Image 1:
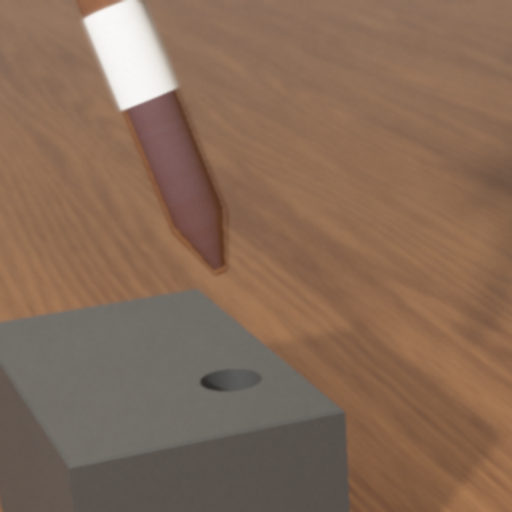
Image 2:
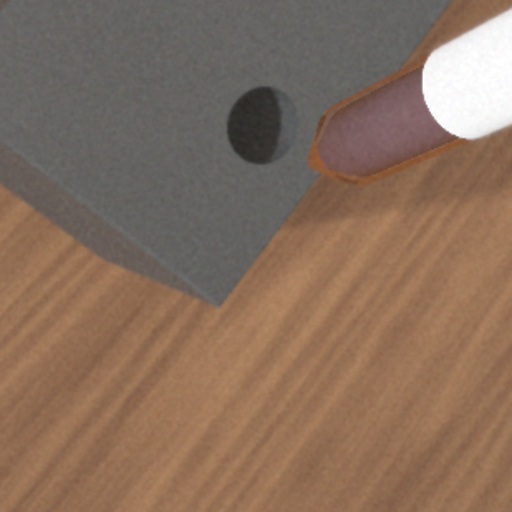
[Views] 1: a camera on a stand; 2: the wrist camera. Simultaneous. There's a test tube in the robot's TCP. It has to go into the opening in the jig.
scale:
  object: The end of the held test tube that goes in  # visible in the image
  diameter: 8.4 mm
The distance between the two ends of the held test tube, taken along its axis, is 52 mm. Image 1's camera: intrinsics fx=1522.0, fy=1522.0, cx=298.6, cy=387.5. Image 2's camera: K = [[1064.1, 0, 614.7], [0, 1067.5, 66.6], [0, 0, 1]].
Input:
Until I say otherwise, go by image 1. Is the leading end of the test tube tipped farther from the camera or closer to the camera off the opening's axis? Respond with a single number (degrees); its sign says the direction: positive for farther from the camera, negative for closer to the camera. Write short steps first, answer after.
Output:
If it were straight, the test tube would be seen about 73° from end-on
It's seen about 83° from end-on
Its rear end leans 83 - 73 = 10° farther from the camera, so its leading end points closer to the camera
Answer: -10
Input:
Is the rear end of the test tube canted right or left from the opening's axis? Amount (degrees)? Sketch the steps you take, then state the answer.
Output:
Leading end at x=221, y=273
30 mm back along its center line: x=136, y=65
If it were straight, that would be at x=204, y=52
The difference has a component of 70.0 px left
At about 7.61 px/mm, that's 70.0 / 7.61 = 9.2 mm
Its rear end leans asin(9.2 / 30) = 18° that way, so its leading end points right
Answer: 18° left
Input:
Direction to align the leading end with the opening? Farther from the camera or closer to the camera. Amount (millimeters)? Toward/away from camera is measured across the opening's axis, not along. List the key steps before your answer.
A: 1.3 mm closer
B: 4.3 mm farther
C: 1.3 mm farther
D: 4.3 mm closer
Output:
Image 1: leading end at x=221, y=273, opening at x=230, y=380
Image 2: leading end at x=316, y=161, opening at x=263, y=125
Let g be the gap along the axis, d the offset away from image 1's camera, and s the offset to the right in image 1
s ≈ -0.3 mm
In image 1 it looks 14.8 mm out along the axis: 0.93 g + 0.36 d = 14.8
In image 2 it looks 2.6 mm across the axis (down is positive): -0.66 d + 0.75 s = 2.6
Solving: g = 17.6 mm, d = -4.3 mm
Answer: B
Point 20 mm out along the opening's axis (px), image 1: x=221, y=246
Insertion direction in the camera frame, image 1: [0.05, 0.93, 0.37]
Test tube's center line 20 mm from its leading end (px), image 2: x=428, y=107
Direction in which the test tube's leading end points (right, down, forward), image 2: [-0.68, 0.29, 0.67]
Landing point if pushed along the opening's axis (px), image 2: x=232, y=144
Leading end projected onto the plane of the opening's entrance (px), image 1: x=229, y=390
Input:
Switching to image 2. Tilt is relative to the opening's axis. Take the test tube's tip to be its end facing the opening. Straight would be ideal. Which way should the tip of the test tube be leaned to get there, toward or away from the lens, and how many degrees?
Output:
Toward the lens, 6°
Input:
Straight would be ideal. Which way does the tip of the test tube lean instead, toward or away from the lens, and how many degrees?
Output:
Away from the lens, 6°
